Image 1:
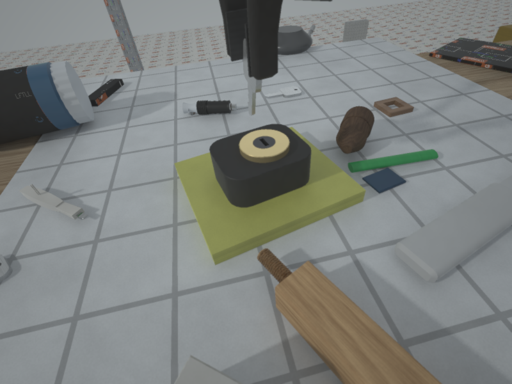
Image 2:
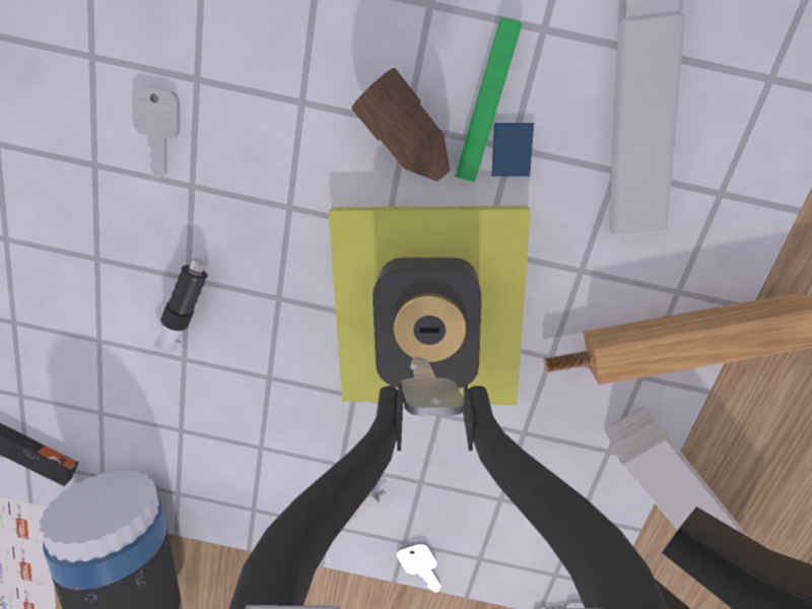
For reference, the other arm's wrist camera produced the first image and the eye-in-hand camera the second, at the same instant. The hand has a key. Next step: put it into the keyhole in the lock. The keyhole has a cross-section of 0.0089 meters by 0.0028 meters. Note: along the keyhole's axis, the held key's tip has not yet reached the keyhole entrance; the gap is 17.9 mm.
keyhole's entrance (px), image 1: [264, 142]
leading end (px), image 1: [251, 114]
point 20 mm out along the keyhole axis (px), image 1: [262, 112]
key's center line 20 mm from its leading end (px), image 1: [251, 83]
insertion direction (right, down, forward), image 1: [0.06, 0.73, 0.68]
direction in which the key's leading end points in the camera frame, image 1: [-0.05, 0.57, 0.82]
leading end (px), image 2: [415, 359]
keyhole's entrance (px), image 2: [429, 330]
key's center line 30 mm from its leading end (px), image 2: [431, 396]
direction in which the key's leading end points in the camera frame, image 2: [-0.16, -0.33, 0.93]
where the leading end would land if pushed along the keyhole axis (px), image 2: [417, 340]
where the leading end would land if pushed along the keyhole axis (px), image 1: [253, 140]

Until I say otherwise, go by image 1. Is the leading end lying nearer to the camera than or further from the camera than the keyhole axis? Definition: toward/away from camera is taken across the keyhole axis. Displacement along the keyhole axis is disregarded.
further

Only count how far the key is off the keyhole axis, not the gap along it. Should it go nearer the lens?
Yes

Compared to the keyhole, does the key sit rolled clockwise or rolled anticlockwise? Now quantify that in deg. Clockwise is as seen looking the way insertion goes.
clockwise, 6 deg

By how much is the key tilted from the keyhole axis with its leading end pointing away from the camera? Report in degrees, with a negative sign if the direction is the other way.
+12

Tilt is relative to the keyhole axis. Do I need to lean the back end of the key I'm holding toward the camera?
No.

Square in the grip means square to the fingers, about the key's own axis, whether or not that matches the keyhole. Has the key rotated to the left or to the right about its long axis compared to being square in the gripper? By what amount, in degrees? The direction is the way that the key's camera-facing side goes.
left, 6 deg

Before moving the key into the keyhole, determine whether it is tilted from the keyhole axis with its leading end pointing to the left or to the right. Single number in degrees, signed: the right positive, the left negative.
-6
